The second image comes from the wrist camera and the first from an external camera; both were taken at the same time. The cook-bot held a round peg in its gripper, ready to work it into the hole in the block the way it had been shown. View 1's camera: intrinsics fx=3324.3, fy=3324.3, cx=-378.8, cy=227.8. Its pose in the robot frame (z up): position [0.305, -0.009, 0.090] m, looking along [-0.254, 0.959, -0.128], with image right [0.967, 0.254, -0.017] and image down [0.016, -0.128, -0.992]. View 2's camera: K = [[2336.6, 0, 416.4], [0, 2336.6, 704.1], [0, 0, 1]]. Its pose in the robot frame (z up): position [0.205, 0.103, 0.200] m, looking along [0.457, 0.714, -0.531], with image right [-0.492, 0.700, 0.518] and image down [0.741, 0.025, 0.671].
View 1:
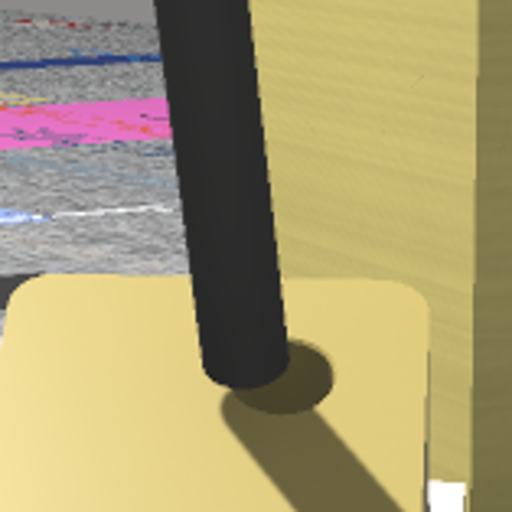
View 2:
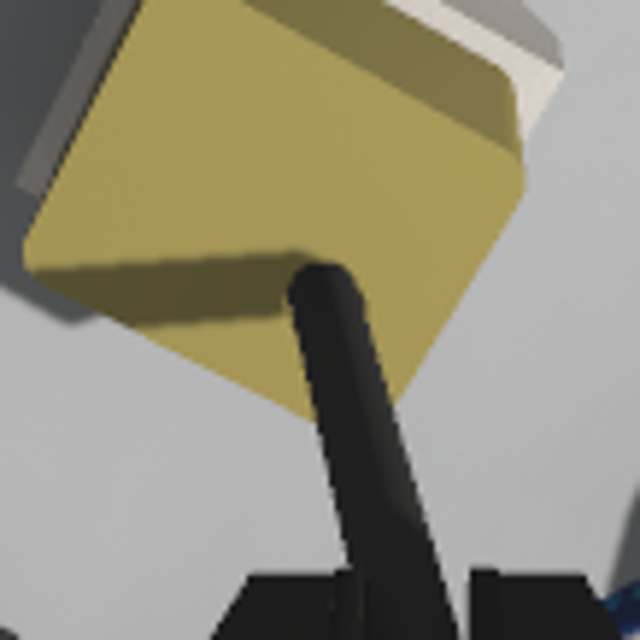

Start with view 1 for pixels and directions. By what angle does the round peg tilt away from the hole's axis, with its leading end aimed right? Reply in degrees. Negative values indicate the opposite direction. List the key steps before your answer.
Leading end at (246, 365)
30 mm back along its center line: (208, 63)
If it were straight, that would be at (231, 91)
The difference has a component of 21.2 px left
At about 13.34 px/mm, that's 21.2 / 13.34 = 1.6 mm
Its tail end leans asin(1.6 / 30) = 3° that way, so its leading end points right
Final answer: 3
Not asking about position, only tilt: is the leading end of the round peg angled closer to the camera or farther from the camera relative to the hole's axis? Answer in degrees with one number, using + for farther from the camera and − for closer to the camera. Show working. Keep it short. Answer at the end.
Leading end at (246, 365)
30 mm back along its center line: (208, 63)
If it were straight, that would be at (231, 91)
The difference has a component of 31.1 px farther from the camera
At about 8.66 px/mm, that's 31.1 / 8.66 = 3.6 mm
Its tail end leans asin(3.6 / 30) = 7° that way, so its leading end points closer to the camera
Final answer: -7
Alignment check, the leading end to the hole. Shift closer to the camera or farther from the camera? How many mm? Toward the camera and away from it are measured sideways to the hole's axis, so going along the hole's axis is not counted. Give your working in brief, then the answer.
View 1: leading end at (246, 365), hole at (283, 375)
View 2: leading end at (322, 292), hole at (324, 311)
Let g be the gap along the axis, d the offset away from view 1's camera, and s the offset to the right in view 1
s ≈ -2.9 mm
In view 1 it looks 0.9 mm out along the axis: 0.69 g + 0.72 d + 0.01 s = 0.9
In view 2 it looks -0.4 mm across the axis (right is positive): 0.95 d - 0.31 s = -0.4
Solving: g = 2.8 mm, d = -1.4 mm
Final answer: farther, 1.4 mm
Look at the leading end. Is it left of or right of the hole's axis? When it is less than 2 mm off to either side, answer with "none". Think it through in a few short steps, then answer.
Leading end at (246, 365), hole at (283, 375)
Gap along the axis ≈ 2.8 mm
Pushed straight in, it lands at (247, 389)
Its miss has a component of 36.0 px left
Scale that way ≈ 12.35 px/mm
Offset = 36.0 / 12.35 = 2.9 mm
Final answer: left
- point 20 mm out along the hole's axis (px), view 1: (275, 199)
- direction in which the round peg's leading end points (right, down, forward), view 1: [0.20, 0.79, 0.57]
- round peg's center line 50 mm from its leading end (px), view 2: (381, 518)
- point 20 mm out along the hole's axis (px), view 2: (317, 392)
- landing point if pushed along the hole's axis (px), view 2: (323, 281)
